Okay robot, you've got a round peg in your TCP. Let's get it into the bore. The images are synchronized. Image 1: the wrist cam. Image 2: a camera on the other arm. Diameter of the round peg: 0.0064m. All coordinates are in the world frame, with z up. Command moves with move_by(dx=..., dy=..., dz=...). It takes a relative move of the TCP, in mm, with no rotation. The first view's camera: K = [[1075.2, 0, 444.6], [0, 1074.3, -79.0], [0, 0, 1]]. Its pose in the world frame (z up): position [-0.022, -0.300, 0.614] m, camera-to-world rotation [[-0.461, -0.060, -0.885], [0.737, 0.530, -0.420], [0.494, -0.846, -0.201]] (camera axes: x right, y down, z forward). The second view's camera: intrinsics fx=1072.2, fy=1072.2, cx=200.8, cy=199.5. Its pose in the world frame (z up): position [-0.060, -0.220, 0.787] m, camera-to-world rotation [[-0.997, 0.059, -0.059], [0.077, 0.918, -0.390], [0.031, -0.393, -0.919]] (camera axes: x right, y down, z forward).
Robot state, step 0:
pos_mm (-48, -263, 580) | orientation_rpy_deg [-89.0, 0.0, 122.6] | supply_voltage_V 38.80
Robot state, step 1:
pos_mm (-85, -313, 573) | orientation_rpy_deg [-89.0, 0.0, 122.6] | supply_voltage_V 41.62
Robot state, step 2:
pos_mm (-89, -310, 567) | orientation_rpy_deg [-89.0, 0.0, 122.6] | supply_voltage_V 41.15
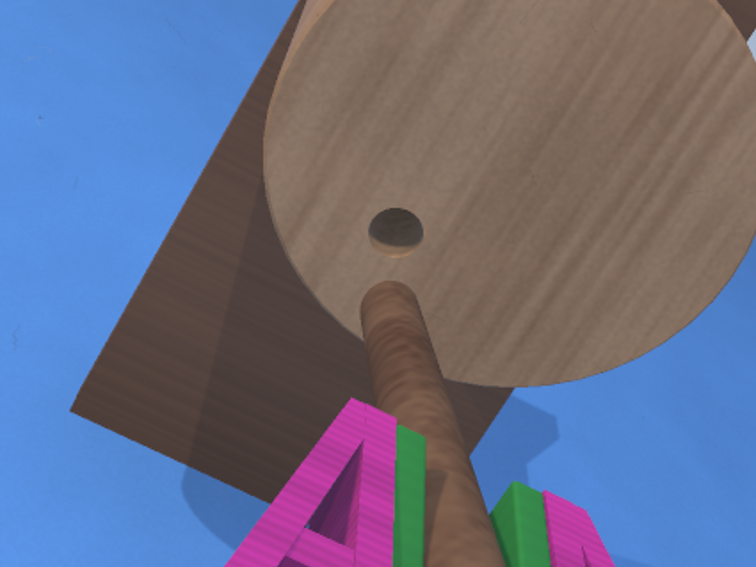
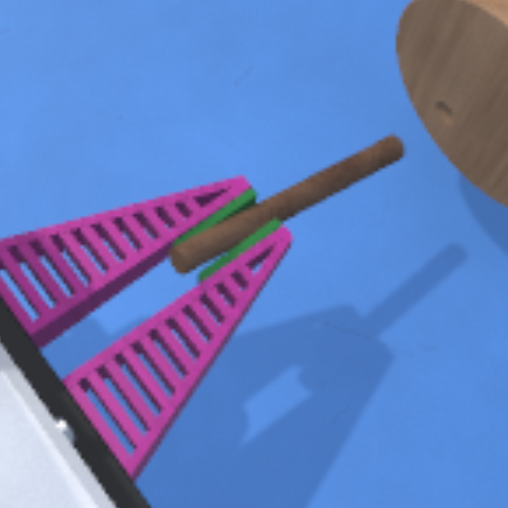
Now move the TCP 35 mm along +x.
move_by(dx=35, dy=0, dz=0)
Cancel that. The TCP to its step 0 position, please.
move_by(dx=41, dy=47, dz=13)
